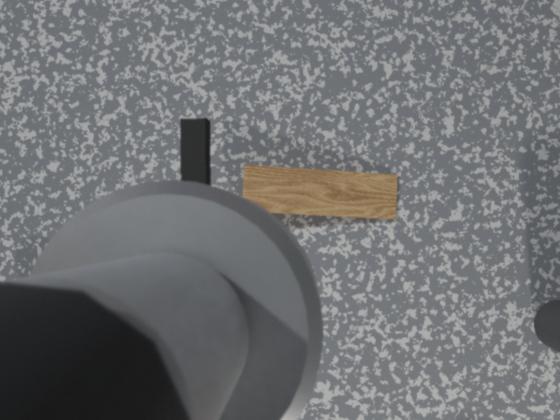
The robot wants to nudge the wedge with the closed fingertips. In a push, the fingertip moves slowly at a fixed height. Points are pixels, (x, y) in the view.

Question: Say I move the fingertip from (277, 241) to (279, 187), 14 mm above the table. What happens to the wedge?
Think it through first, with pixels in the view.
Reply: In the view, it goes mostly up.
The center of mass is at (301, 191).
The push's line passes left of the center of mass.
Pushing up, left of the center of mass, turns it clockwise.
Answer: It slides, and turns clockwise by about 20° (seen from above).
